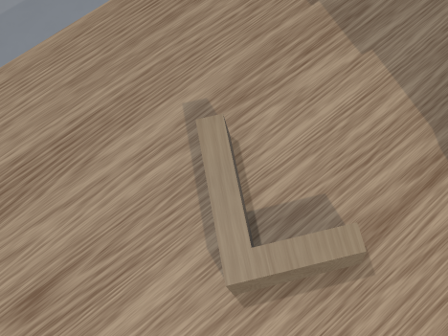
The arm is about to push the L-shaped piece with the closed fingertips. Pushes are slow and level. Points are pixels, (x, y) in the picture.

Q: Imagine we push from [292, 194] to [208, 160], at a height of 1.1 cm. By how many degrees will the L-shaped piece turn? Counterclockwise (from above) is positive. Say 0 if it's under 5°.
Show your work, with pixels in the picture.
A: In the picture, it goes mostly left.
The center of mass is at [255, 219].
The push's line passes above the center of mass.
Pushing left, above the center of mass, turns it counterclockwise.
Answer: 16
